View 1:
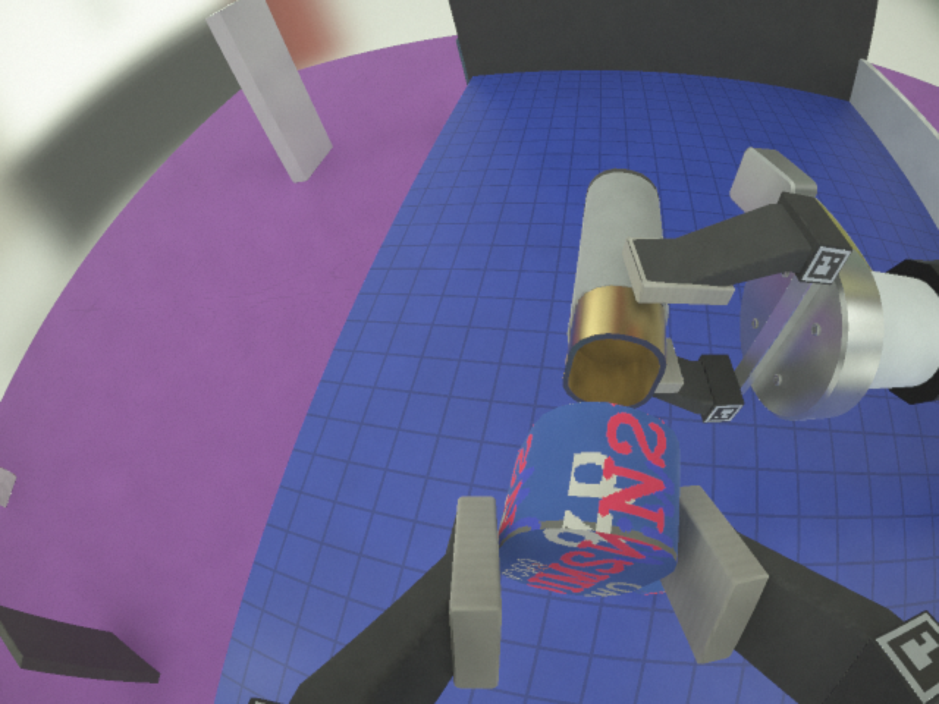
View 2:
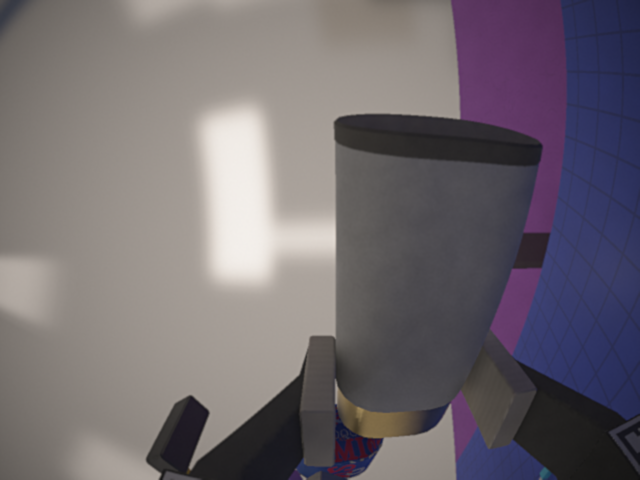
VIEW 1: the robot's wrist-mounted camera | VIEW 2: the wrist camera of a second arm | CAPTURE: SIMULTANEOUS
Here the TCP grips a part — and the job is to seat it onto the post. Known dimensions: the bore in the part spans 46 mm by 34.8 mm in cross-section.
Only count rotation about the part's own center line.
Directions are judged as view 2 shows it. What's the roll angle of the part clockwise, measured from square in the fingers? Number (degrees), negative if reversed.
-12

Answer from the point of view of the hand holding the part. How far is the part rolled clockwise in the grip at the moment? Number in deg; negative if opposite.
12

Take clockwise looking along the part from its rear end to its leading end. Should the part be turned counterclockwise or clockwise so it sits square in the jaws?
counterclockwise
